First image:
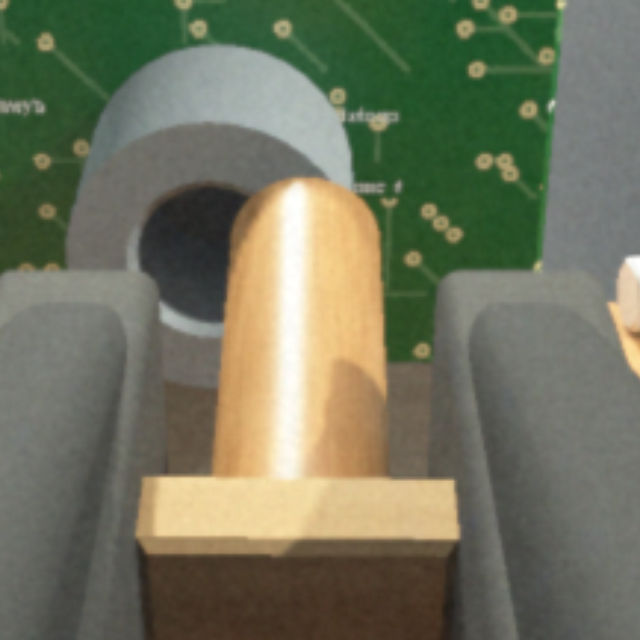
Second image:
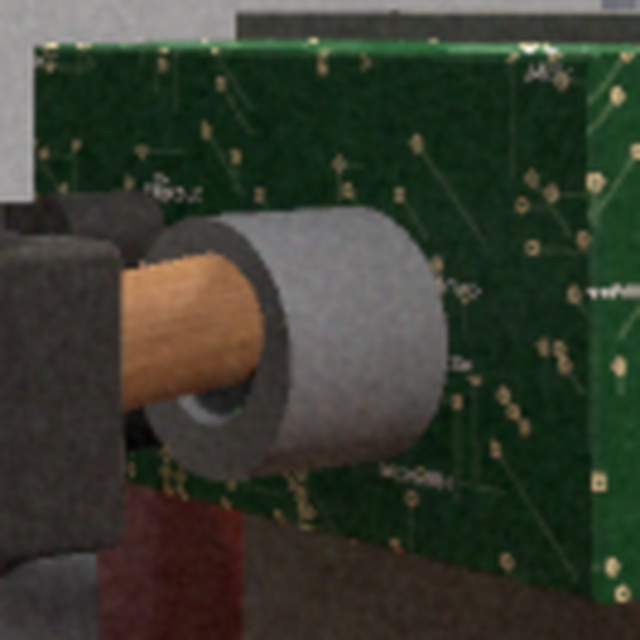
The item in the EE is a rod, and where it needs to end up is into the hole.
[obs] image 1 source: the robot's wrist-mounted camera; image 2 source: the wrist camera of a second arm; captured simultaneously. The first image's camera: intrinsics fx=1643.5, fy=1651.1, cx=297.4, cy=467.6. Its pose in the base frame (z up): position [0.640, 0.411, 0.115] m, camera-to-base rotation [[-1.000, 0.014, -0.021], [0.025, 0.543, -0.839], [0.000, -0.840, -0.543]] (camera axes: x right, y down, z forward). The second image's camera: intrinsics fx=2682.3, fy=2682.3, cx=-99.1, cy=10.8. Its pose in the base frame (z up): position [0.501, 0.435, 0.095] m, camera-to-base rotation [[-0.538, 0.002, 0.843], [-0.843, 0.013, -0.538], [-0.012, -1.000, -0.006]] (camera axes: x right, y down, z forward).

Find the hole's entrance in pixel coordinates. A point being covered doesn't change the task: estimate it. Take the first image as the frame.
[212, 261]
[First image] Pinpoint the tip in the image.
[305, 236]
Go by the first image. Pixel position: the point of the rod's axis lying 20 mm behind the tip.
[301, 451]
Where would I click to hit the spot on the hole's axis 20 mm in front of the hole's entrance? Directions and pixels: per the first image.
[194, 434]
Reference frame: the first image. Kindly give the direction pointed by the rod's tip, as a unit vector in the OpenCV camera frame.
[0.01, -0.64, 0.77]
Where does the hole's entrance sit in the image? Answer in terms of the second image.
[207, 348]
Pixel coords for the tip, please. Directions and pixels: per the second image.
[228, 317]
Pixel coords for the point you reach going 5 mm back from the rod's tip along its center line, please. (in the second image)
[166, 331]
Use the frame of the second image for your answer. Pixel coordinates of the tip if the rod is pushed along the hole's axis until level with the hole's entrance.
[259, 314]
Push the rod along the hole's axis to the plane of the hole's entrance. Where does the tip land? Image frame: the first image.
[305, 218]
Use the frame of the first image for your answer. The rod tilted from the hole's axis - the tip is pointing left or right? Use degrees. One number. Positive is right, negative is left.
0
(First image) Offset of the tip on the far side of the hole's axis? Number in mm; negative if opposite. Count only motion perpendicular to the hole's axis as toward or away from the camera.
-3.2
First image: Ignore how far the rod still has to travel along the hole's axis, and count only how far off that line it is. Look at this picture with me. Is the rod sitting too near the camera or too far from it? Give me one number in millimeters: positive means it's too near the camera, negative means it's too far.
+3.2 mm
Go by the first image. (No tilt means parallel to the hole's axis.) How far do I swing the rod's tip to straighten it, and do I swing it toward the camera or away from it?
7°, away from the camera
